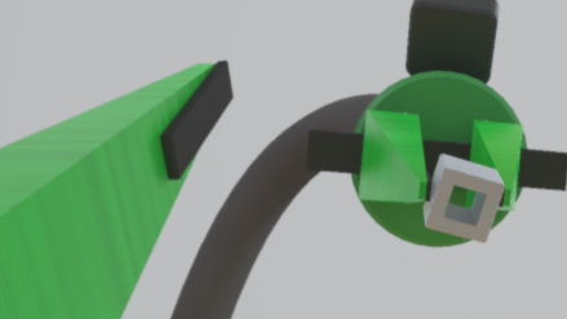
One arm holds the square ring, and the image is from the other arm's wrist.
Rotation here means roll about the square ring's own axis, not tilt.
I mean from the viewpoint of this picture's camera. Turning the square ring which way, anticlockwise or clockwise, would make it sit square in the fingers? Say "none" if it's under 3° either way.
anticlockwise
